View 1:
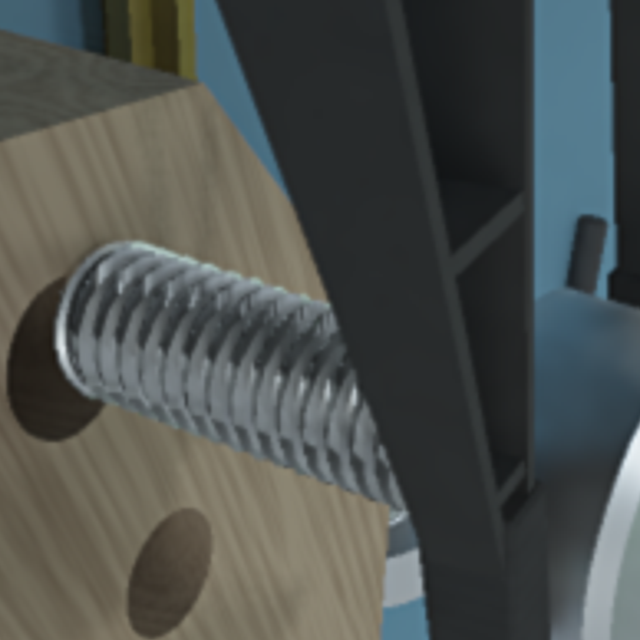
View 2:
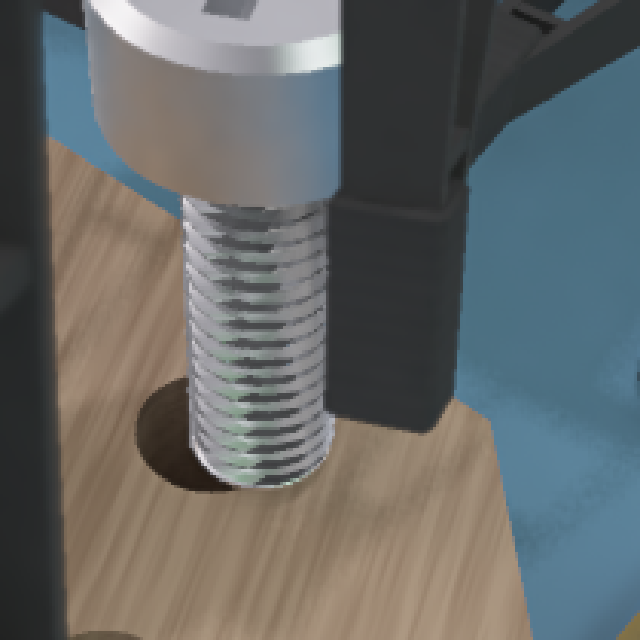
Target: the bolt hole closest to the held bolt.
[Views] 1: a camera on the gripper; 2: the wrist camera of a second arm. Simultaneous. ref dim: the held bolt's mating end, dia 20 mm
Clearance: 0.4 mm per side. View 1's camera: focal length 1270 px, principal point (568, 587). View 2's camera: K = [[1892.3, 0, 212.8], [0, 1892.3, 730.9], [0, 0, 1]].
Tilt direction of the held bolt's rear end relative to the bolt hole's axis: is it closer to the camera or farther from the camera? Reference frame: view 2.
Farther
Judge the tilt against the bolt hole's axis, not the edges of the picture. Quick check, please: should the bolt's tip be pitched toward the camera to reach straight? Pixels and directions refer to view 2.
No
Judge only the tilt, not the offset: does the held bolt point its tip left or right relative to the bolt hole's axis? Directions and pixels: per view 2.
Right
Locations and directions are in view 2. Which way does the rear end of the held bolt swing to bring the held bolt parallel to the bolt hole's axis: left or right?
Right
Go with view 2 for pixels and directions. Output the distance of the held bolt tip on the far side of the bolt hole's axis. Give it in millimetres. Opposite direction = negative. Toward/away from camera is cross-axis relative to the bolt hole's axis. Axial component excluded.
-1.5
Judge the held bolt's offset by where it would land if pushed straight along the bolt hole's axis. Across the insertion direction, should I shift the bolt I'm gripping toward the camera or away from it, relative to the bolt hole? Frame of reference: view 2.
I should shift it away from the camera.
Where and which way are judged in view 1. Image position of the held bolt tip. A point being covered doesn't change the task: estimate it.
(110, 318)
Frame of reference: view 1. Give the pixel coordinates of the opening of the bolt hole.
(68, 359)
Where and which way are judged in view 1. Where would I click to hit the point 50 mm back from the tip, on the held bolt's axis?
(462, 440)
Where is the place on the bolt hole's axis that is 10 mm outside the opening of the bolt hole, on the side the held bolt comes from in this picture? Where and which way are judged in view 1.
(138, 382)
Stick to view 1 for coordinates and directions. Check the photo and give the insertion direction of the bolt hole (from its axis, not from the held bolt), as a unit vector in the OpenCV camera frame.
[-0.92, -0.32, 0.24]
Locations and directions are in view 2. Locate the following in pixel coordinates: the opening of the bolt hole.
(209, 432)
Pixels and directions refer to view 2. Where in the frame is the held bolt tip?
(262, 439)
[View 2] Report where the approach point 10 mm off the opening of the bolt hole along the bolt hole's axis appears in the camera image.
(211, 385)
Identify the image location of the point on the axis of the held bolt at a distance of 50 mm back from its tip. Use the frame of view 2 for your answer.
(262, 146)
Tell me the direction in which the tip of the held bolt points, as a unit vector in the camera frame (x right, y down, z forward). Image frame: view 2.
[0.02, 0.55, 0.84]
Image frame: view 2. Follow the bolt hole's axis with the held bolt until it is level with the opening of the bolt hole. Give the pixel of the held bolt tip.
(262, 443)
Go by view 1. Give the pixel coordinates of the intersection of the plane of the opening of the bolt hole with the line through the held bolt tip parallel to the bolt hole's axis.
(104, 315)
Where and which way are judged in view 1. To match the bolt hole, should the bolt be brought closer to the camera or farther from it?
Closer
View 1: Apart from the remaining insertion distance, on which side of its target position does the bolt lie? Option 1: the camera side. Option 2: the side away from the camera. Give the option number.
2
